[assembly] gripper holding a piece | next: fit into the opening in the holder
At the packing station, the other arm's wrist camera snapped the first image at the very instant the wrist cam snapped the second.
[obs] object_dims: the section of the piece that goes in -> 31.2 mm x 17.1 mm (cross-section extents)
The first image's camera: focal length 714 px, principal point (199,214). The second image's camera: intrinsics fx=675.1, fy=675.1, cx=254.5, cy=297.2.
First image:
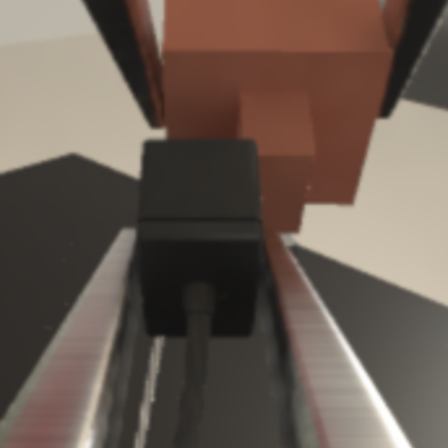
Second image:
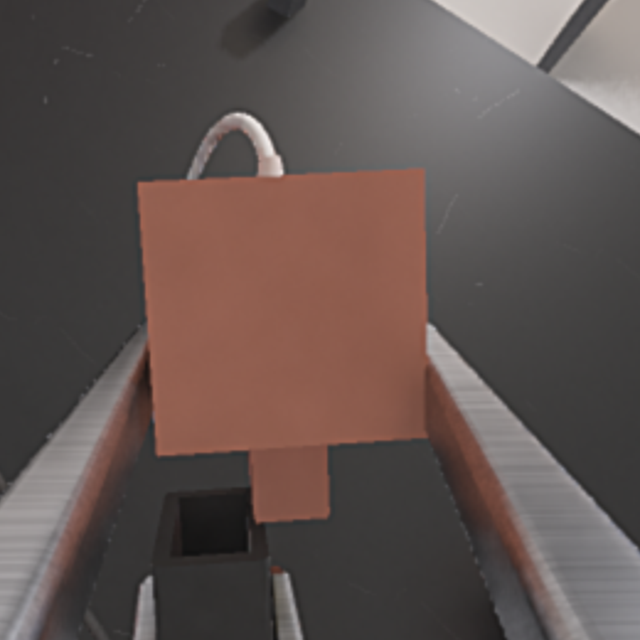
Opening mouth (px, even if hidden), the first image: (199,198)
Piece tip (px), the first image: (274,197)
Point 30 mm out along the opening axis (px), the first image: (199,115)
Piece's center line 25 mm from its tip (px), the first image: (267,129)
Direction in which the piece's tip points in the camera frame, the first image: [0.00, 0.76, -0.65]
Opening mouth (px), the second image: (211,522)
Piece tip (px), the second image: (285,493)
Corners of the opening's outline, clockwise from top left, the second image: (178,497), (245,492), (251,552), (169,557)
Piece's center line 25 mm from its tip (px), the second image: (280,396)
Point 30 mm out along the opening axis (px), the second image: (204,402)
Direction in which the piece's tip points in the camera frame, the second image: [0.05, 0.99, 0.12]
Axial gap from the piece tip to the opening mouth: 4.1 mm
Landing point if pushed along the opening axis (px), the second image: (286,509)
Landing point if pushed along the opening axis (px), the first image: (275,209)

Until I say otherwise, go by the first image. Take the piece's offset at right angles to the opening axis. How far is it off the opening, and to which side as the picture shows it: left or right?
18.4 mm to the right

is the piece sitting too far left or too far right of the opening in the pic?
too far right

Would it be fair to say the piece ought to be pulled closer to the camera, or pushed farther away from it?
pulled

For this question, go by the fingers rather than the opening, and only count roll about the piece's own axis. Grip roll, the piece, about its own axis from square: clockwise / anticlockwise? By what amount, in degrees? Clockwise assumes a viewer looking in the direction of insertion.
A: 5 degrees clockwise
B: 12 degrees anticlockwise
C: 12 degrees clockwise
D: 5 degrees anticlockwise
D

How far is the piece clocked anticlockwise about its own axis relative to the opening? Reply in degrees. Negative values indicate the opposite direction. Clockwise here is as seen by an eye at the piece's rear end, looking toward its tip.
0

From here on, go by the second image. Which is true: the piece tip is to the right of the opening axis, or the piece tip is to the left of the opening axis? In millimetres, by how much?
18.6 mm right
